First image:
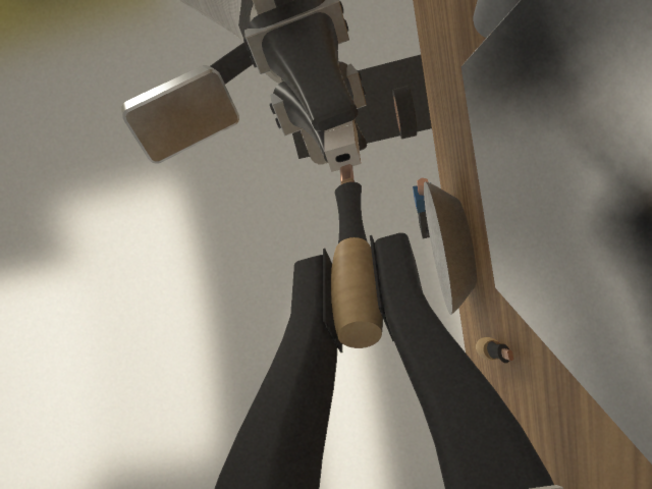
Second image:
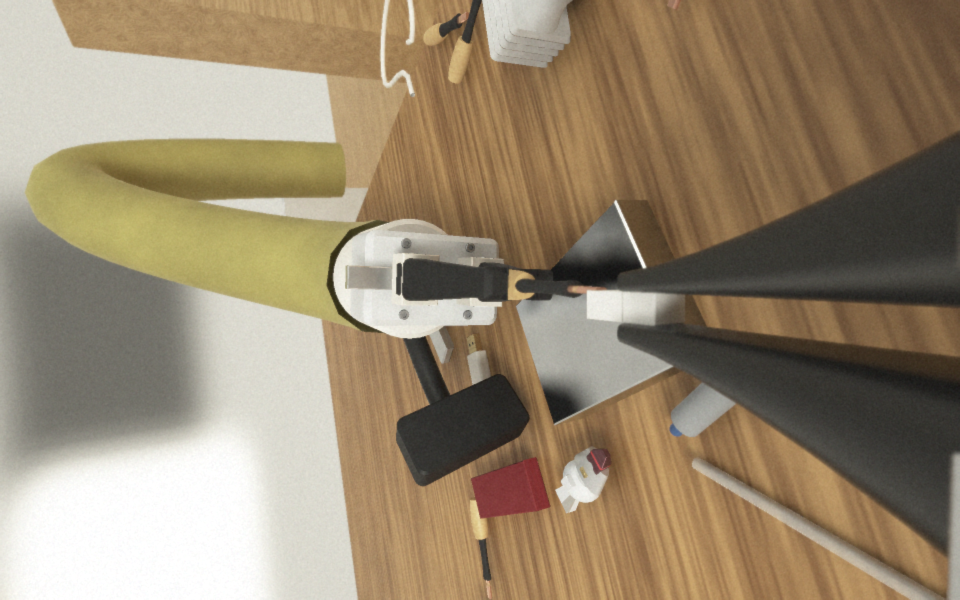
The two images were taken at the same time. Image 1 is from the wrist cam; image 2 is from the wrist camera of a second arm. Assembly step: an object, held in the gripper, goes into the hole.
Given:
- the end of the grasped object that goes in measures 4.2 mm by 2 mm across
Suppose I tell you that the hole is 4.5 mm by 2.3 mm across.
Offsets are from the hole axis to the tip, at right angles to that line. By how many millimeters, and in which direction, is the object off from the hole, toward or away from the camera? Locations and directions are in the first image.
3.4 mm away from the camera
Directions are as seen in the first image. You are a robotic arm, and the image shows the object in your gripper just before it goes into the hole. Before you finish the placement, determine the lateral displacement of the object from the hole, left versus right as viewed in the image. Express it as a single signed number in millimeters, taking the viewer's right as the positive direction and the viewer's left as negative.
+0.8 mm
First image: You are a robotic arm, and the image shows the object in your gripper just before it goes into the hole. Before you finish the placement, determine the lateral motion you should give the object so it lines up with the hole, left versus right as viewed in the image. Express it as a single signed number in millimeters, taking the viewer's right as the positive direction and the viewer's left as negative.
-0.8 mm
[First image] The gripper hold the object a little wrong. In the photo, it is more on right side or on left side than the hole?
Right side
